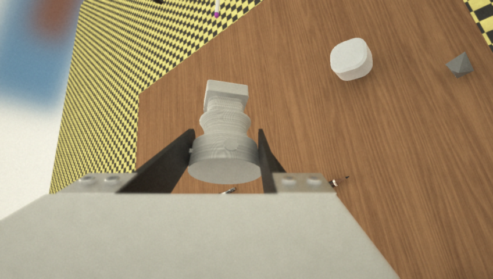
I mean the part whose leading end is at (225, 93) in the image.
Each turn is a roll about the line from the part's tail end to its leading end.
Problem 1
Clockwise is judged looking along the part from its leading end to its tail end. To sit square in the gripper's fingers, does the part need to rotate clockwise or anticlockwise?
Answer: Clockwise

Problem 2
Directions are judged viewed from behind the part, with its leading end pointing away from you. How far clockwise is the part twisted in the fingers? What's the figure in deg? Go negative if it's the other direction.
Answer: 14.1

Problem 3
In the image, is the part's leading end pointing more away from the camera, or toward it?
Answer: Away
